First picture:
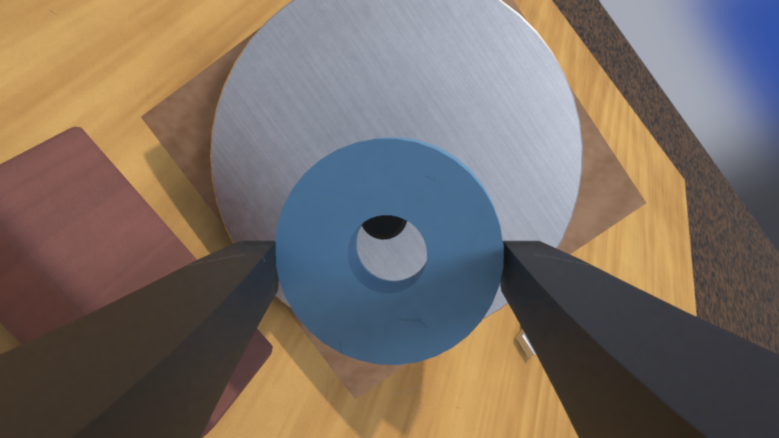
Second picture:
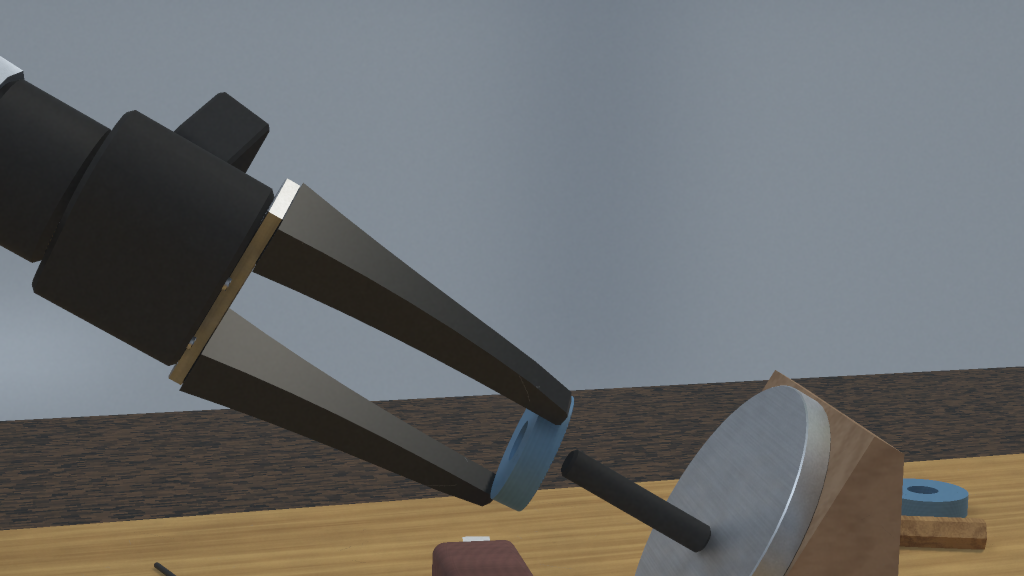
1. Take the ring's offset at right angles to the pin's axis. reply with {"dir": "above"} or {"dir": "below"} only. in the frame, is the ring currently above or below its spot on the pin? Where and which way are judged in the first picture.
{"dir": "below"}
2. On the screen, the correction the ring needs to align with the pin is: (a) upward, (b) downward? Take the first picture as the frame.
(a) upward
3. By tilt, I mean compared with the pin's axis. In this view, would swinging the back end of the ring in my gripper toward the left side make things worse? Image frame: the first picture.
Yes
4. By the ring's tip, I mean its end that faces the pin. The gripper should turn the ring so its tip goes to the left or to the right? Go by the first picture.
So the tip goes to the left.
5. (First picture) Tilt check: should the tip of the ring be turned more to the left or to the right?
left
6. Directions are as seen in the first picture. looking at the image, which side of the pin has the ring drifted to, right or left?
right
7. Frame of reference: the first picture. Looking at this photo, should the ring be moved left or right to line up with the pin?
It should be moved left.
